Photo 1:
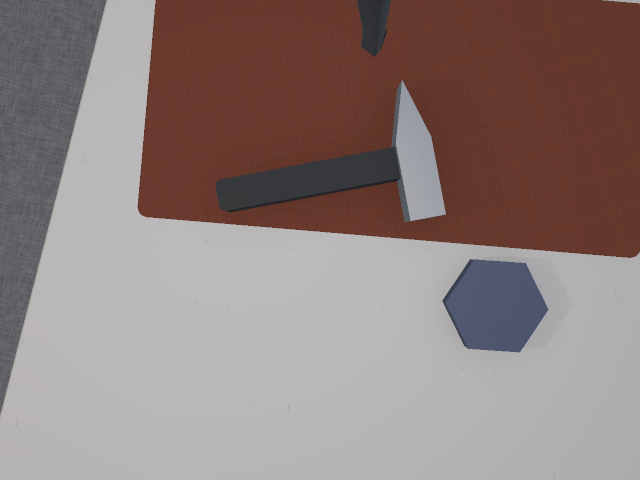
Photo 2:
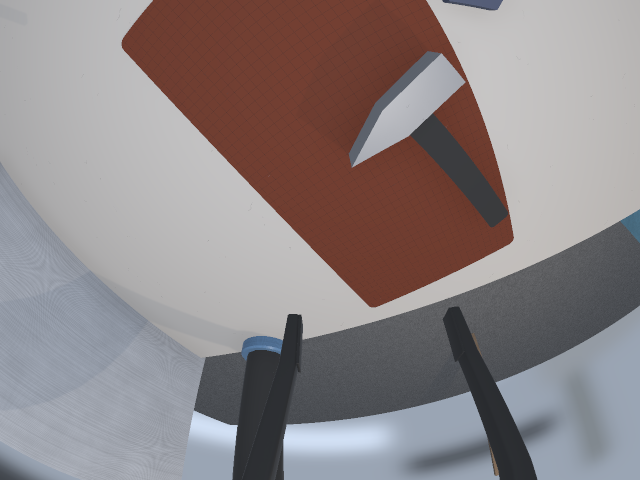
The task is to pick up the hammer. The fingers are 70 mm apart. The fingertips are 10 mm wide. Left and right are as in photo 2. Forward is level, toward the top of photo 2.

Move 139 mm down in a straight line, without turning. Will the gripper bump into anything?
No
